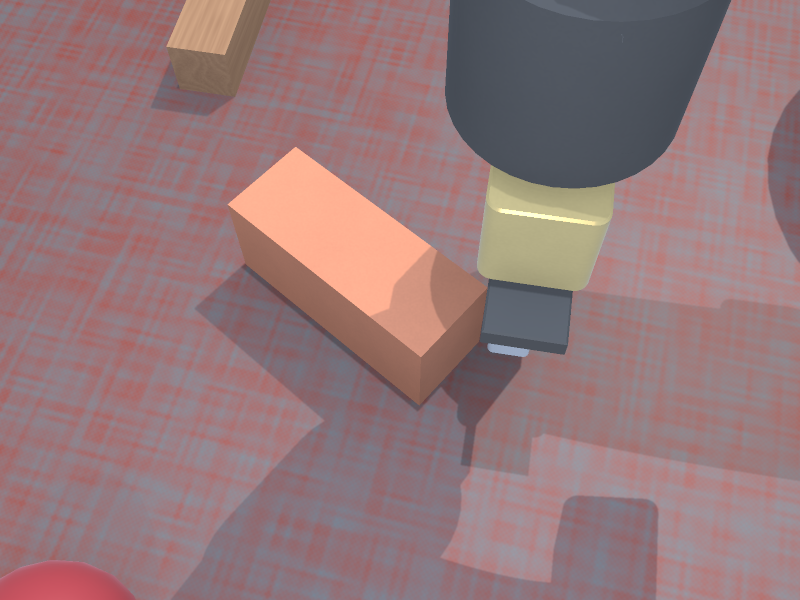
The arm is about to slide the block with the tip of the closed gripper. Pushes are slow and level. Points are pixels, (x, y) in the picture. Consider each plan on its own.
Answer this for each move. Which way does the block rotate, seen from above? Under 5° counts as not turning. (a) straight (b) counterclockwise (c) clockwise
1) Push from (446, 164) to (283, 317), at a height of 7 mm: b
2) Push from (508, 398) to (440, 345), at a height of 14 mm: a
